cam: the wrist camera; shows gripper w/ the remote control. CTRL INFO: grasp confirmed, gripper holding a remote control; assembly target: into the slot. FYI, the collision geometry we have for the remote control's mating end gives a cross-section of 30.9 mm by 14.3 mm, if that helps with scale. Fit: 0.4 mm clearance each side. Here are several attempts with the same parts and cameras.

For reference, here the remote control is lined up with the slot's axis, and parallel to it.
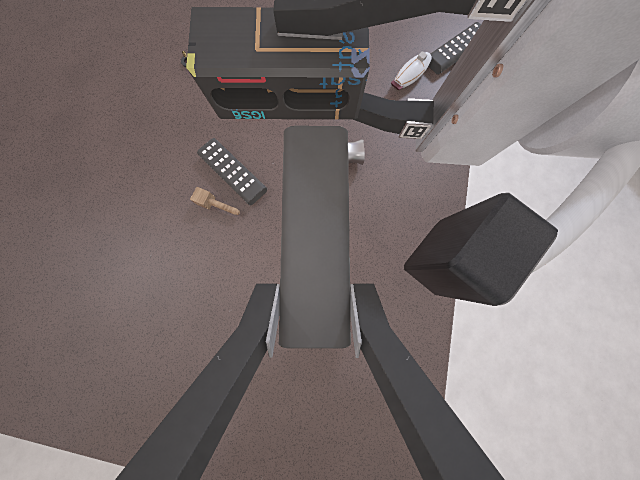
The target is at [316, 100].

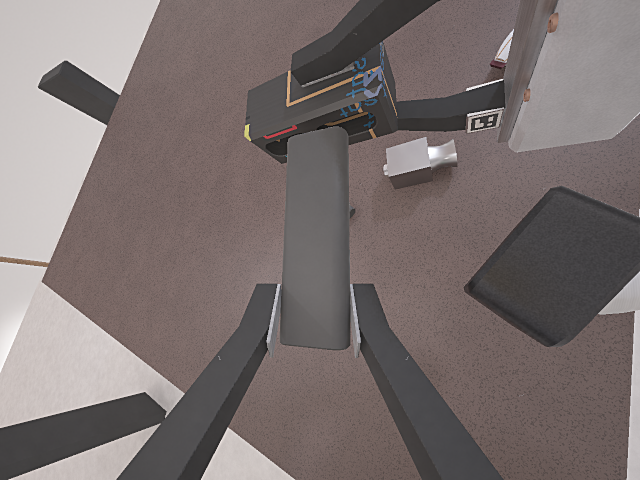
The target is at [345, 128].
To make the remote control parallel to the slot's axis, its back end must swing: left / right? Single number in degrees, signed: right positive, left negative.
0

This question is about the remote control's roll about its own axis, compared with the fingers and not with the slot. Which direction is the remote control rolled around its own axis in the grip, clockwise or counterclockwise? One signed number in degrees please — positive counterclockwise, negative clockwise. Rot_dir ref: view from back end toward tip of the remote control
21

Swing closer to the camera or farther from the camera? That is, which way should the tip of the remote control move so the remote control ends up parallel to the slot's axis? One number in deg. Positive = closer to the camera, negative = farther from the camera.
0

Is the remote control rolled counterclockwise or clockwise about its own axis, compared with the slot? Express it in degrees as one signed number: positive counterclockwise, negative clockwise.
-7

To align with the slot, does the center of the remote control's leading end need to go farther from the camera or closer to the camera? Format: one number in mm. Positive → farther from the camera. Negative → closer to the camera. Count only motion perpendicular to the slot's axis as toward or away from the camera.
4.0
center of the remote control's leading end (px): [317, 138]
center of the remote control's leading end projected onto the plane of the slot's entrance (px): [317, 123]
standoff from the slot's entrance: 8.4 mm

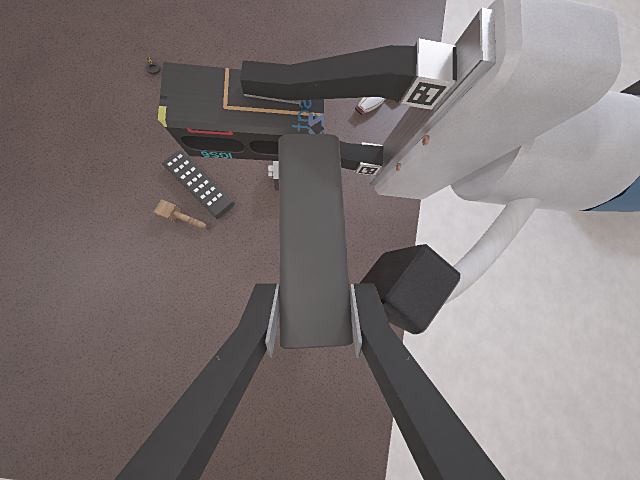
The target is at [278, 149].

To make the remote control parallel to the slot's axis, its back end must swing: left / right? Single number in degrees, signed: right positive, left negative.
-2

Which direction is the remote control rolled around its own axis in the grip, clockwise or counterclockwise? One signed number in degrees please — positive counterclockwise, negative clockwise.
-4

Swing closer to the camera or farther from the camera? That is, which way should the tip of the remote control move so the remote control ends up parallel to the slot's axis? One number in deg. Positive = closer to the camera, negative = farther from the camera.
6

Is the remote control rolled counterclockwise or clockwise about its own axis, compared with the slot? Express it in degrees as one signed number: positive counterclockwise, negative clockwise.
3

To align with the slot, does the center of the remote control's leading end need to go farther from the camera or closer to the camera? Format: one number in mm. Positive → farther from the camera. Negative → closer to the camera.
13.4
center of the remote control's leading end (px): [309, 141]
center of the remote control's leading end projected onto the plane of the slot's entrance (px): [309, 138]
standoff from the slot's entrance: 2.1 mm

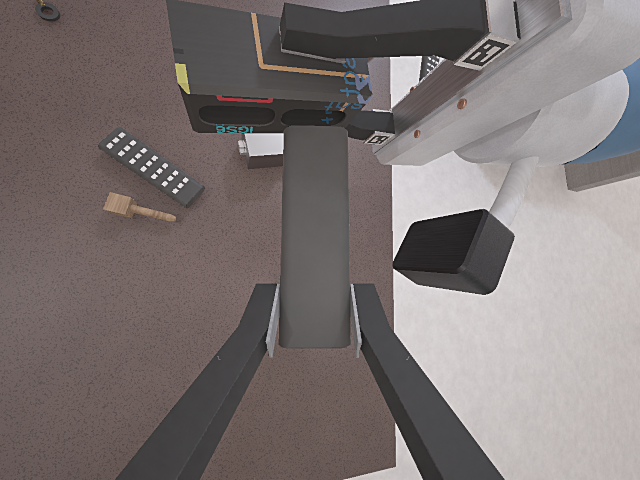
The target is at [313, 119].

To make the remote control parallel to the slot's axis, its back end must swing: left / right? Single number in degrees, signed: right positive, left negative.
8

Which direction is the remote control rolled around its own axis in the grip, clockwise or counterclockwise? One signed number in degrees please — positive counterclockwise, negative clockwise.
-1

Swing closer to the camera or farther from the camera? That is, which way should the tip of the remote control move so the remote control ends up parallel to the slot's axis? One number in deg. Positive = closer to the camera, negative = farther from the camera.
7

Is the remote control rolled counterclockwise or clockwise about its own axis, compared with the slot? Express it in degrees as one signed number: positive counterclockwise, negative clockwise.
18

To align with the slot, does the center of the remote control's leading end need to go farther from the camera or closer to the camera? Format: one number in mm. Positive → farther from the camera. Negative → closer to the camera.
0.0
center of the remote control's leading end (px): [315, 133]
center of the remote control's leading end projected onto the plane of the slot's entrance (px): [313, 119]
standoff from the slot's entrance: 7.2 mm

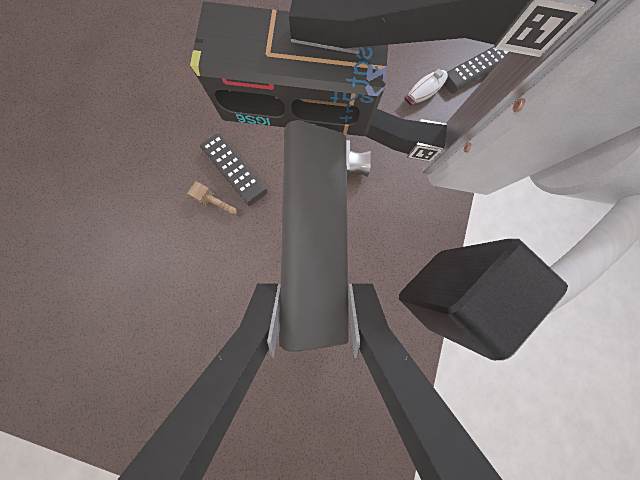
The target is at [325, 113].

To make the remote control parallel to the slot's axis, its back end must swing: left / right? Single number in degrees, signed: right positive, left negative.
-6

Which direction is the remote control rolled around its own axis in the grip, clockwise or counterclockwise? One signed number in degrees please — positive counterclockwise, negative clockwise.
-27

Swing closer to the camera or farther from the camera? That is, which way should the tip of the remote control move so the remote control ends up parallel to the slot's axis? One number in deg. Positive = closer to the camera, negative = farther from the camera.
0

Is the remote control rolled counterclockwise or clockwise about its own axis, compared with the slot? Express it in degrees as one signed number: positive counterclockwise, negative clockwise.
-25

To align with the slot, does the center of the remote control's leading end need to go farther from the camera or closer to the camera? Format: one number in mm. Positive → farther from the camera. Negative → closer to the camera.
-5.5
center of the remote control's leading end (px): [316, 133]
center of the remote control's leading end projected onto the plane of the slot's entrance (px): [317, 119]
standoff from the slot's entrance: 7.4 mm

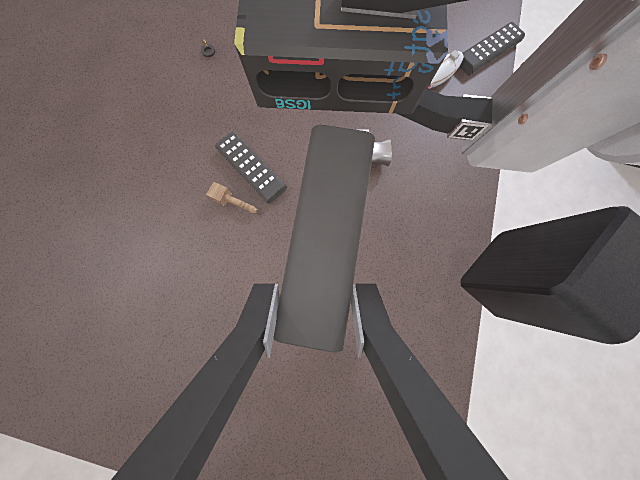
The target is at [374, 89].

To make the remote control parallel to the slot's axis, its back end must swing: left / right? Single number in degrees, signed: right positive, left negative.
7

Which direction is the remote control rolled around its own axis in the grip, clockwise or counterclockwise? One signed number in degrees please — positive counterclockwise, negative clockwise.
1

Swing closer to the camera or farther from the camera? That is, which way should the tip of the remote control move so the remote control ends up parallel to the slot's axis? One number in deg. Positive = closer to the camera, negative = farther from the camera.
1

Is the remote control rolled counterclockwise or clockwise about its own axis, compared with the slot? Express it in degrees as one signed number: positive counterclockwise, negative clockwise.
1

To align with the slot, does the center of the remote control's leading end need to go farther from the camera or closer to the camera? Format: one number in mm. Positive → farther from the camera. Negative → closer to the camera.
-12.9
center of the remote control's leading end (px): [342, 135]
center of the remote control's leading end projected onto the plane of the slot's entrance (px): [343, 110]
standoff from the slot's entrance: 13.4 mm

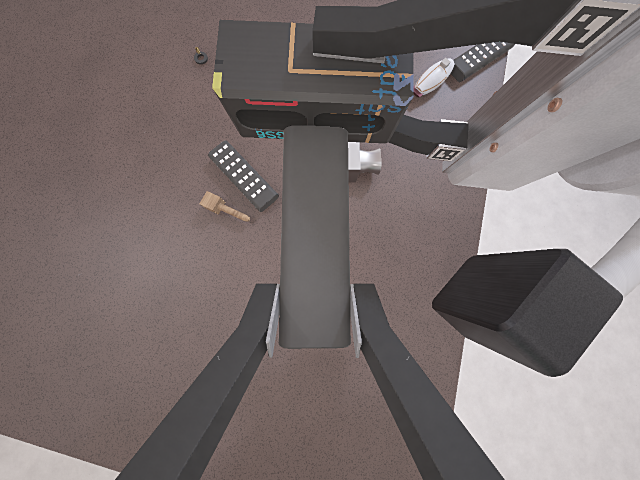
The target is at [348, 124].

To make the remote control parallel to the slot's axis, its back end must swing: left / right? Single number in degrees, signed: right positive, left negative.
-3

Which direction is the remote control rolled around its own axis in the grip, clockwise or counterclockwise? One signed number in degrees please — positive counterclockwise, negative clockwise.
-3

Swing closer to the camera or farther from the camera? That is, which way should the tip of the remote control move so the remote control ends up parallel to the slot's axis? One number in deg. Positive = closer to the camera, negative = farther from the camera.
1

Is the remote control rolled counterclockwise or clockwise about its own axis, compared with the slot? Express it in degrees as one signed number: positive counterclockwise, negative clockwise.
-3

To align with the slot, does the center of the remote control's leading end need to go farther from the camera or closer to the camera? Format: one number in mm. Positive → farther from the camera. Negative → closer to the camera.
-6.9
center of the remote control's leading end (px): [315, 133]
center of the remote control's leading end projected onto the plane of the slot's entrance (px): [316, 131]
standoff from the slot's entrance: 0.8 mm

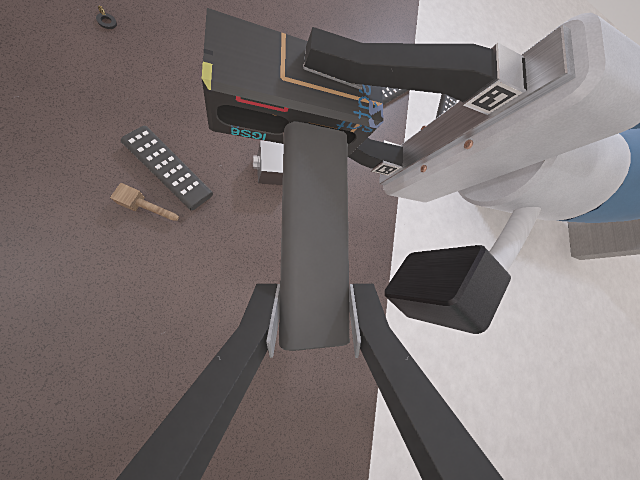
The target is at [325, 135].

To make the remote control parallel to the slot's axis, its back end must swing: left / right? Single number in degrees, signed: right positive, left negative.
0

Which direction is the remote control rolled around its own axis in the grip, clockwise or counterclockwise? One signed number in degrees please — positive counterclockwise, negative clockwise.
-20

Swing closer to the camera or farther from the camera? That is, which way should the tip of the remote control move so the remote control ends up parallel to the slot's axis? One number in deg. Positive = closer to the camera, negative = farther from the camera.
0

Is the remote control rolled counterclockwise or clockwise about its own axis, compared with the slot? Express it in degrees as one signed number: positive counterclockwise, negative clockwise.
0

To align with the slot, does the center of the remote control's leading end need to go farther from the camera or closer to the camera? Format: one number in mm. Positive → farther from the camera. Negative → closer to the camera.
5.1
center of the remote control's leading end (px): [316, 133]
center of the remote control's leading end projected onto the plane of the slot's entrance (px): [316, 130]
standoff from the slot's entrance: 1.8 mm
